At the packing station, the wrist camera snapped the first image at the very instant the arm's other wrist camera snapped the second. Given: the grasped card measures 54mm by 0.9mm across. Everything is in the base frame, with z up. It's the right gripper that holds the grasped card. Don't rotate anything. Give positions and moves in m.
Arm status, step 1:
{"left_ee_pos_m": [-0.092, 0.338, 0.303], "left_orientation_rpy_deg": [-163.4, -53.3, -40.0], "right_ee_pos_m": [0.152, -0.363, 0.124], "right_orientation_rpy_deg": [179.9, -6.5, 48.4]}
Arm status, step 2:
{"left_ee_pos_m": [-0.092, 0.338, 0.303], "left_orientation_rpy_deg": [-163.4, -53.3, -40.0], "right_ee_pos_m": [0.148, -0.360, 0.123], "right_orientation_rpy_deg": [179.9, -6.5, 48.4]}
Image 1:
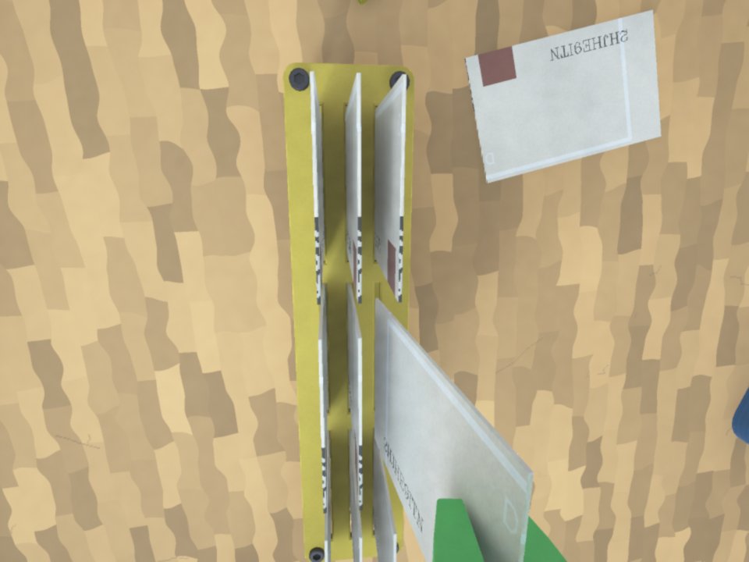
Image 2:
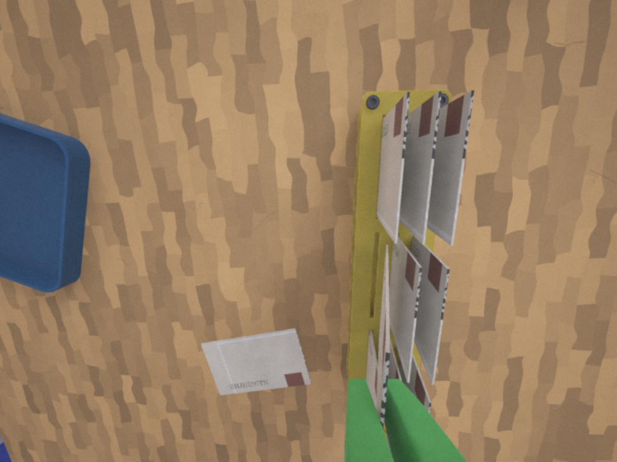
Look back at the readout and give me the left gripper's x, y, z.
[-0.092, 0.338, 0.303]
